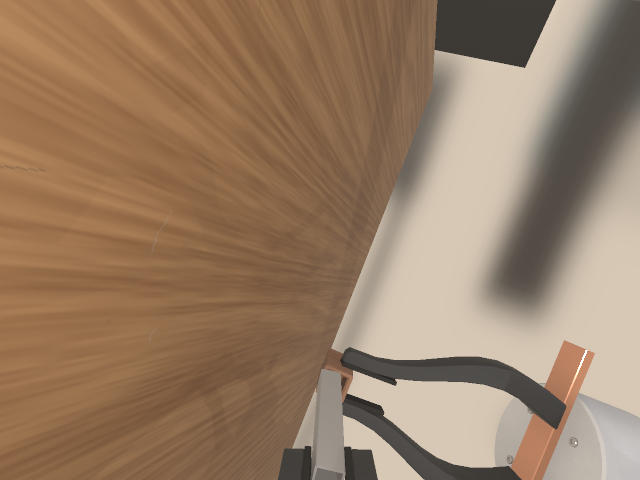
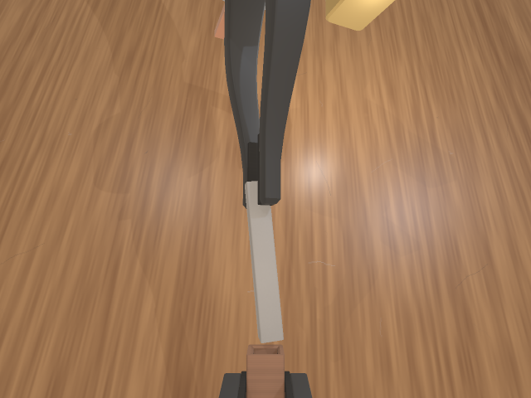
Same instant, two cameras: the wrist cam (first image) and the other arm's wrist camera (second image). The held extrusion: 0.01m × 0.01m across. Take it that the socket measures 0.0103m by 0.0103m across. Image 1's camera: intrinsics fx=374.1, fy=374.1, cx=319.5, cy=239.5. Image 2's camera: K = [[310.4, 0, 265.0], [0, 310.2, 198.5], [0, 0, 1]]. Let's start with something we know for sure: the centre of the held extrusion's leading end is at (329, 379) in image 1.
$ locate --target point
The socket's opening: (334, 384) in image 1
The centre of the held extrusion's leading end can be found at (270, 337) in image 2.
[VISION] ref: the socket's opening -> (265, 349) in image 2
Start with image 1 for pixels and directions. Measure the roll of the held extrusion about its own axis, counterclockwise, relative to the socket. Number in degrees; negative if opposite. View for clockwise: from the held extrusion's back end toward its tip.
9
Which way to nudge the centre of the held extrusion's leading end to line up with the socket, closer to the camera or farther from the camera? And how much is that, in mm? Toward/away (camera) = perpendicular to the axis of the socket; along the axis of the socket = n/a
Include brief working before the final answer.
Image 1: tip at (329, 379), socket at (334, 384)
Image 2: tip at (270, 337), socket at (265, 349)
Let g be the gap along the axis, d the offset away from image 1's camera, and s the offset to the right in image 1
s ≈ -2.9 mm
In image 1 it looks -1.7 mm out along the axis: 0.34 g + 0.94 d + 0.02 s = -1.7
In image 2 it looks 4.6 mm out along the axis: 0.96 g - 0.07 d - 0.25 s = 4.6
Solving: g = 3.8 mm, d = -3.1 mm
So: farther, 3.1 mm
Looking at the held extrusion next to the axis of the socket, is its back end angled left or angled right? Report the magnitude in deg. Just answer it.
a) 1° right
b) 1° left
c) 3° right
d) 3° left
c
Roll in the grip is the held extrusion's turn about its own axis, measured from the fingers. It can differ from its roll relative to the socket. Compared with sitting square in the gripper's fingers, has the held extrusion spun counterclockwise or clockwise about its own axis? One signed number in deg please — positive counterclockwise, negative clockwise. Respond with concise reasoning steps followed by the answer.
Across its tip, its midline runs from (319, 377) to (338, 382)
Square in the fingers, that would run from (319, 379) to (338, 380)
So it's rolled about 13° clockwise
So: -13
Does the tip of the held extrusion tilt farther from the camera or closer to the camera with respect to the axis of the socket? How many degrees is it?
closer, 7°
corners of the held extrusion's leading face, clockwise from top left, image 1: (321, 368), (340, 372), (336, 391), (317, 386)
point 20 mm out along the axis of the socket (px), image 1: (332, 400)
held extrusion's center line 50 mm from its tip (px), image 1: (327, 443)
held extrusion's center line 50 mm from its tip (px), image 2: (260, 224)
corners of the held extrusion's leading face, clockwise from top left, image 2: (257, 336), (279, 332), (284, 339), (261, 343)
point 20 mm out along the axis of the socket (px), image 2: (265, 300)
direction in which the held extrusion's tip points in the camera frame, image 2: [0.09, 0.99, -0.10]
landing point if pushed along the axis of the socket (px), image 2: (270, 347)
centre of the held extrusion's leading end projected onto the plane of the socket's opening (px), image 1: (329, 377)
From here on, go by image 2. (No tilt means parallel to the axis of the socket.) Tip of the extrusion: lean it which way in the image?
Left
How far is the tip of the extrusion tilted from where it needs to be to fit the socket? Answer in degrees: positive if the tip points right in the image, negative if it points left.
+5°
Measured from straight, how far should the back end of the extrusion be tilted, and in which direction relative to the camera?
5°, away from the camera
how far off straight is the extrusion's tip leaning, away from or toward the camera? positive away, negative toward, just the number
+5°
